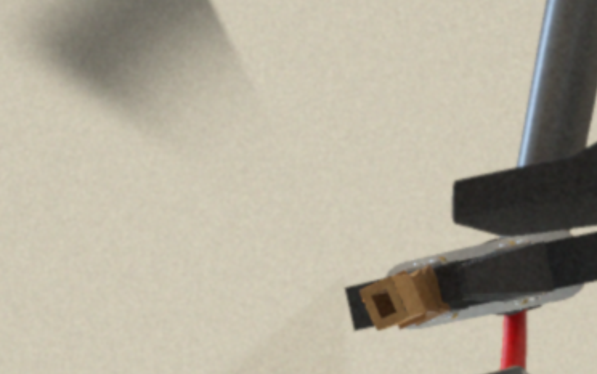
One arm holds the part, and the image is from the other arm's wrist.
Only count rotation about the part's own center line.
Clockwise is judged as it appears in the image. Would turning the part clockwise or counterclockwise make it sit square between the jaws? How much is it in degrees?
Clockwise, 12°

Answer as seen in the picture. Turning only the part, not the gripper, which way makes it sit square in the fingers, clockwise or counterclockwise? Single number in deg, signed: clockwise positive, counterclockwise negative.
+12
